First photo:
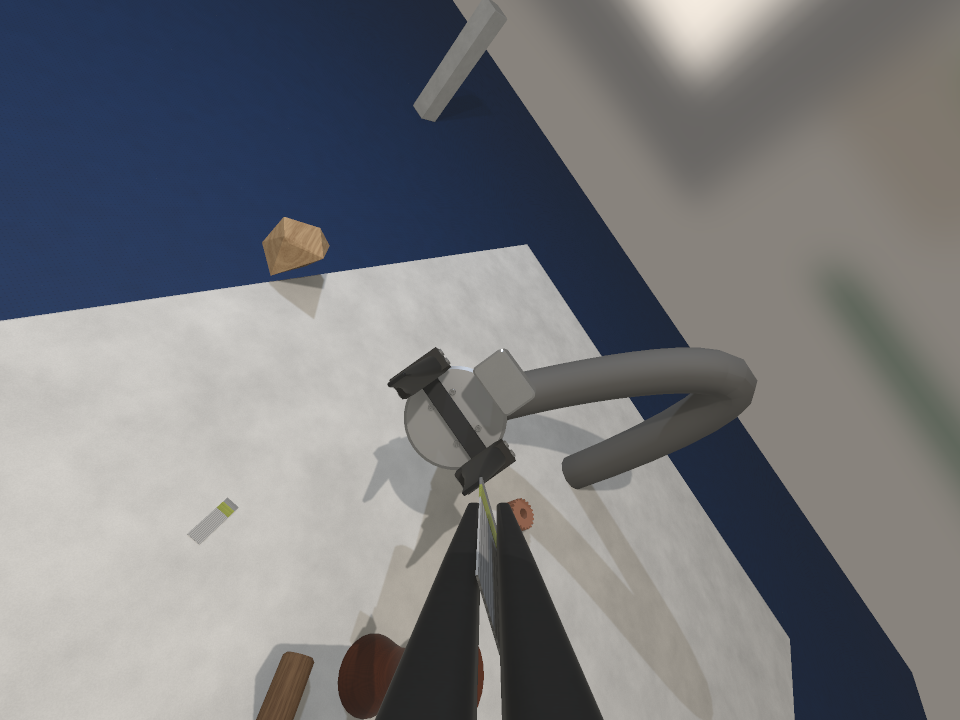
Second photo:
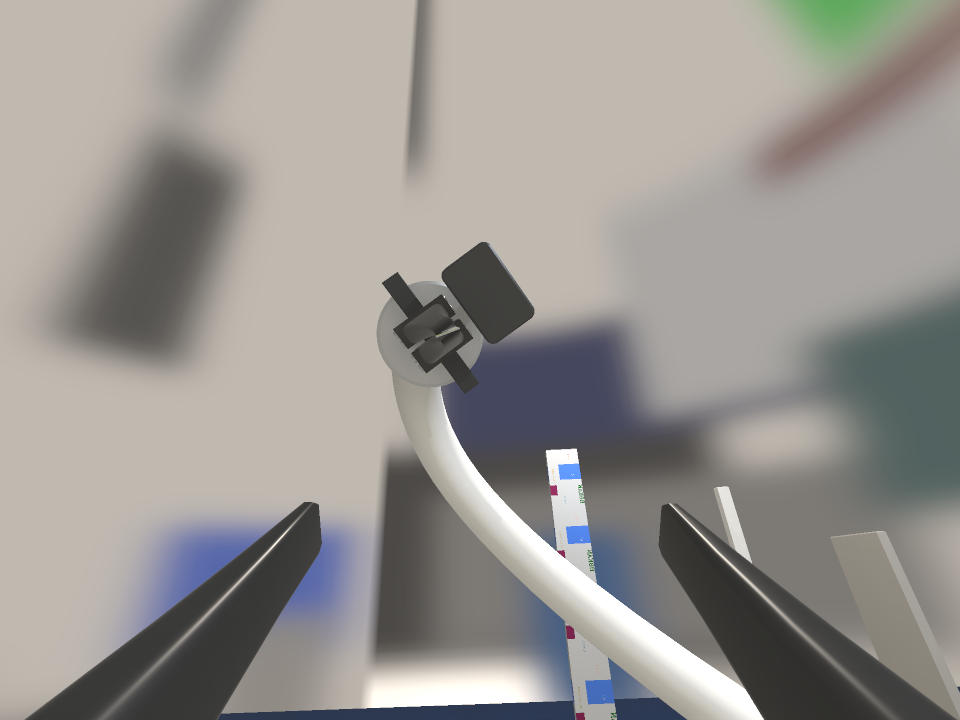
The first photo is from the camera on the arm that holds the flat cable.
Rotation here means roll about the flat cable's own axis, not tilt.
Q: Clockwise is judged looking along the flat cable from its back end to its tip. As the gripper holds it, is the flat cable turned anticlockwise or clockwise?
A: anticlockwise

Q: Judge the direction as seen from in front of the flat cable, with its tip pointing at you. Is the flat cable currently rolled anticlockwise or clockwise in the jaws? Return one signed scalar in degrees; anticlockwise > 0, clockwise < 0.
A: -16

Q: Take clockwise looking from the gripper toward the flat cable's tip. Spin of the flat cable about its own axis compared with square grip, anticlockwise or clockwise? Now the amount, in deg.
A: 16 degrees anticlockwise

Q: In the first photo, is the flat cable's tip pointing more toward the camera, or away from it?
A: away
